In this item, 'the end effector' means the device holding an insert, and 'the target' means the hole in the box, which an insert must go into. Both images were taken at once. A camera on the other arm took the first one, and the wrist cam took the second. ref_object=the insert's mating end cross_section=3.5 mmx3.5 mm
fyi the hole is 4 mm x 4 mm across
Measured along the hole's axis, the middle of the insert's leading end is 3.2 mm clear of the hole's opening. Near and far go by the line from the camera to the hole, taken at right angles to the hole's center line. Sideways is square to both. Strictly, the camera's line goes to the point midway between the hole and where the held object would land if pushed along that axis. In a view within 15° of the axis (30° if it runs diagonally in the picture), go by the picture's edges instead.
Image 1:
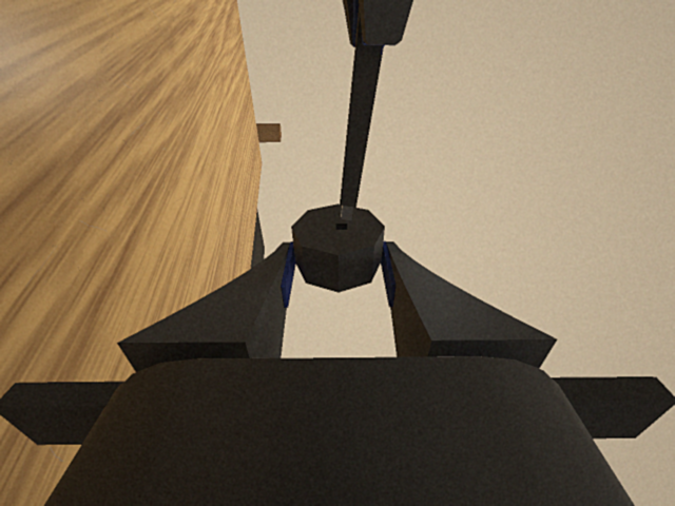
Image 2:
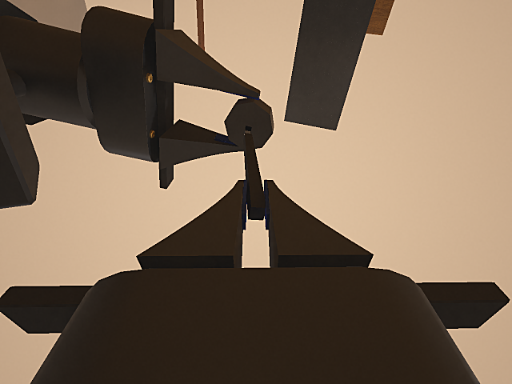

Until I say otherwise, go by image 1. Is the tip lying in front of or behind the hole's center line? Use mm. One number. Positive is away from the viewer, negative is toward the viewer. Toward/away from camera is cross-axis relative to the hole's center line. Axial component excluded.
0.0
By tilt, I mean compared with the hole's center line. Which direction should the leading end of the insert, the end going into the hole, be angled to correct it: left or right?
right
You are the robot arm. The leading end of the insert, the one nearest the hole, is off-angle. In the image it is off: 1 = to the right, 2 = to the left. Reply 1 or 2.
2
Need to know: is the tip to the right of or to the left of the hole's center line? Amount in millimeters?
Right, 1.5 mm
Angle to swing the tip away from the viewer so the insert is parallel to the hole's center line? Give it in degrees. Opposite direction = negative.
14
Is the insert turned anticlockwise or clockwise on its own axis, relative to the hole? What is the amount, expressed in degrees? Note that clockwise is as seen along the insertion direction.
Unclear from this view: probably between 9° clockwise and 33° anticlockwise. A closer look or another angle would help.
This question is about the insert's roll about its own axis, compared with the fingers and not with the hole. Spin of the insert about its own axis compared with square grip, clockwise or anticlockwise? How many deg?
Hard to tell from this view: probably between 33° clockwise and 10° anticlockwise. I'd look again from closer, or from another side.
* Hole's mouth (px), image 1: (341, 226)
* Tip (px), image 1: (346, 218)
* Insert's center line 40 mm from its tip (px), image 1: (363, 84)
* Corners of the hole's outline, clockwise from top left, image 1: (335, 223), (347, 223), (347, 229), (335, 229)
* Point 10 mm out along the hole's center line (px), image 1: (341, 200)
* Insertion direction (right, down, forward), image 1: [0.00, 0.79, 0.62]
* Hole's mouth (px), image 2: (248, 129)
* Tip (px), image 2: (247, 133)
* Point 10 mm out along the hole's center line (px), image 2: (245, 134)
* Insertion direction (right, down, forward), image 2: [0.10, -0.56, 0.82]
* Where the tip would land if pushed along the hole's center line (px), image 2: (247, 131)
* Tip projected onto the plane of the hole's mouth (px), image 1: (345, 226)
